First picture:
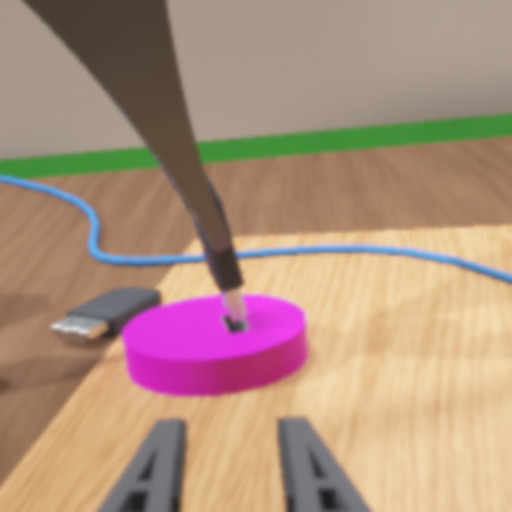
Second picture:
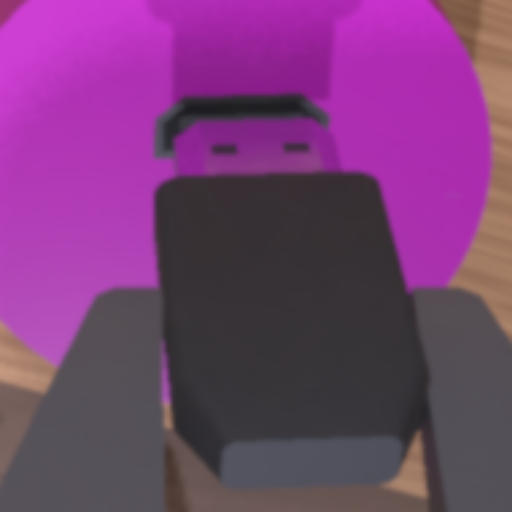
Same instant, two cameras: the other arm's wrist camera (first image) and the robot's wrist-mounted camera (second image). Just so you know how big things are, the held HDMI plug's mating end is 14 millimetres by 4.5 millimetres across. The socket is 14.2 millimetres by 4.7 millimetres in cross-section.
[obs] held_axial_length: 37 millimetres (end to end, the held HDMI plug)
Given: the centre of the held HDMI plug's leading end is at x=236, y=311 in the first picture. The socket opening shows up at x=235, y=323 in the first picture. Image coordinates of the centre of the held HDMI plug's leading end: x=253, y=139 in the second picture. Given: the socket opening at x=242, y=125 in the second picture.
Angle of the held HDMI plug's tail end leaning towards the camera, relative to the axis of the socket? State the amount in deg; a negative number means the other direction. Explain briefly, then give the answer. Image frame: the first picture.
If it were straight, the held HDMI plug would be seen about 71° from end-on
It's seen about 70° from end-on
Its tail end leans 71 - 70 = 1° towards the camera, so its tip points away from the camera
=> +1
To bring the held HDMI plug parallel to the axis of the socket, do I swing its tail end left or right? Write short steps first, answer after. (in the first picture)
Tip at x=236, y=311
10 mm back along its center line: x=226, y=277
If it were straight, that would be at x=232, y=275
The difference has a component of 6.5 px left
At about 3.79 px/mm, that's 6.5 / 3.79 = 1.7 mm
Its tail end leans asin(1.7 / 10) = 10° that way, so its tip points right
=> Right
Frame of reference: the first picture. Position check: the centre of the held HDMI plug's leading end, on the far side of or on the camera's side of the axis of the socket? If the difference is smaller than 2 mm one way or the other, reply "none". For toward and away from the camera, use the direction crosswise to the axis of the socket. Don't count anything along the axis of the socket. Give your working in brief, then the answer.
The first picture: tip at x=236, y=311, socket at x=235, y=323
The second picture: tip at x=253, y=139, socket at x=242, y=125
Let g be the gap along the axis, d the offset away from the first picture's camera, and s the offset to the right in the first picture
s ≈ 0.6 mm
In the first picture it looks 3.1 mm out along the axis: 0.94 g + 0.34 d = 3.1
In the second picture it looks 0.7 mm across the axis (right is positive): -0.93 d + 0.37 s = 0.7
Solving: g = 3.5 mm, d = -0.5 mm
=> none
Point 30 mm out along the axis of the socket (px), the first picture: x=224, y=214
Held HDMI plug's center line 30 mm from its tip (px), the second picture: x=297, y=386
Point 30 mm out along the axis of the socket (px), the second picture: x=286, y=310
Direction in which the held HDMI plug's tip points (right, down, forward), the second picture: [-0.06, -0.59, 0.81]
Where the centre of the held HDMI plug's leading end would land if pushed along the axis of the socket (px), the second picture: x=249, y=120
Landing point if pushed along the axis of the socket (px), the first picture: x=237, y=323
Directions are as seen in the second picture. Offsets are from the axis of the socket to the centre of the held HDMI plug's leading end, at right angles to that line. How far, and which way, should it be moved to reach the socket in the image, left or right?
0.7 mm left
